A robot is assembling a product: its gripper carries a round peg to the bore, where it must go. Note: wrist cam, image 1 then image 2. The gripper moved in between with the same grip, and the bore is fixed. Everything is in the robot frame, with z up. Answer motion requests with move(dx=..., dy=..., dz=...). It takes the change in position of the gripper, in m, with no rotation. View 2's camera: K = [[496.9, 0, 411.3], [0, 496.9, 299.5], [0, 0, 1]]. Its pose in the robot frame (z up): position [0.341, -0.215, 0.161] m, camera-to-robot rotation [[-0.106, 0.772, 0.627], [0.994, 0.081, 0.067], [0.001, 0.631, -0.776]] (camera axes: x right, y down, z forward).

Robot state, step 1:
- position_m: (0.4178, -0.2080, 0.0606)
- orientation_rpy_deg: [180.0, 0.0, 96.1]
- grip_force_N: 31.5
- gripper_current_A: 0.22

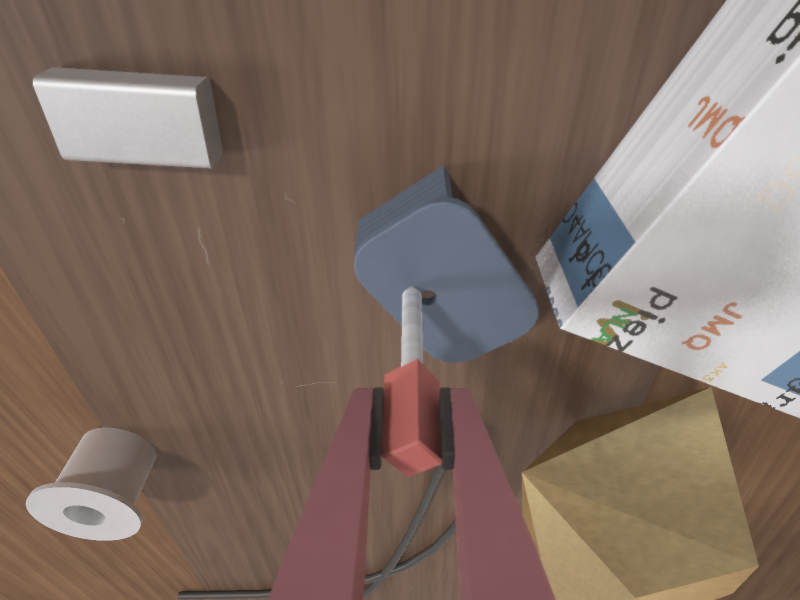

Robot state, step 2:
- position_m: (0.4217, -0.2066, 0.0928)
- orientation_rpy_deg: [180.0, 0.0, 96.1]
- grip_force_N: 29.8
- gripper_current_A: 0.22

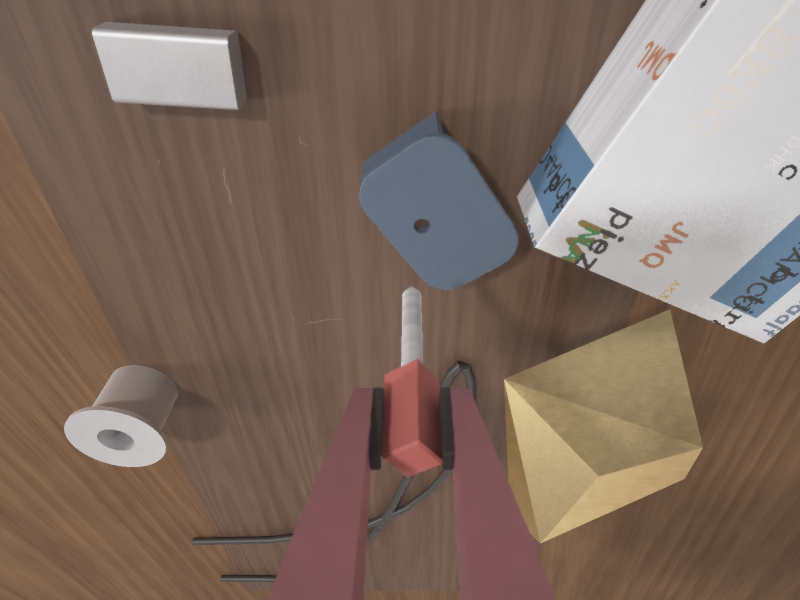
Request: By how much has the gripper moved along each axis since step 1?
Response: (0.0039, 0.0014, 0.0322)
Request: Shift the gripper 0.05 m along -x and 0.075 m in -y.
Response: move(dx=-0.0500, dy=-0.0750, dz=0.0000)
